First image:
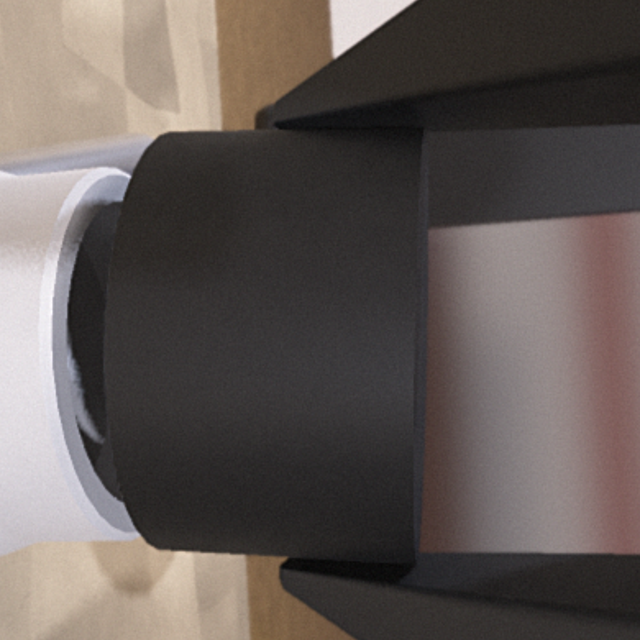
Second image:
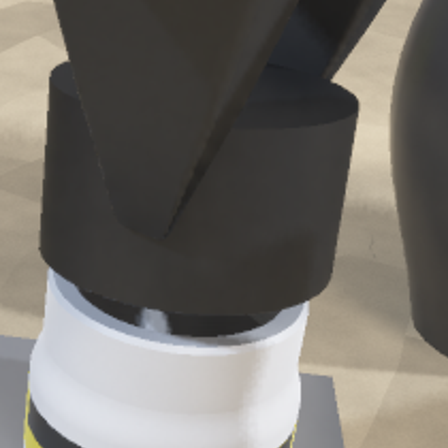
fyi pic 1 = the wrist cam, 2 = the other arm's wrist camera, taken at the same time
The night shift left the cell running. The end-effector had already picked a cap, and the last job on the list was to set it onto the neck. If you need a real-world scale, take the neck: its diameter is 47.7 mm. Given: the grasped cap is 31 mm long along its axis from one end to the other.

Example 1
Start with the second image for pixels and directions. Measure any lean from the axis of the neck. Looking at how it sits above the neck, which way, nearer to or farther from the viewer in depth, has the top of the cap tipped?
Away from the viewer

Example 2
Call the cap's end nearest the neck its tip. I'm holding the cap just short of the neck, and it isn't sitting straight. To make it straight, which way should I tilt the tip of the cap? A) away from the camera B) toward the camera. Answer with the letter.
A

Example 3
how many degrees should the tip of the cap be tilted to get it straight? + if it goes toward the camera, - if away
-5°

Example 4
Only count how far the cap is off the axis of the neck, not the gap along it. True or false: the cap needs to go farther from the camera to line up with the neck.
True

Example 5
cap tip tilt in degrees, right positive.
2

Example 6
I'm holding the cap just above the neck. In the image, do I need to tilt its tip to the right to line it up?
No
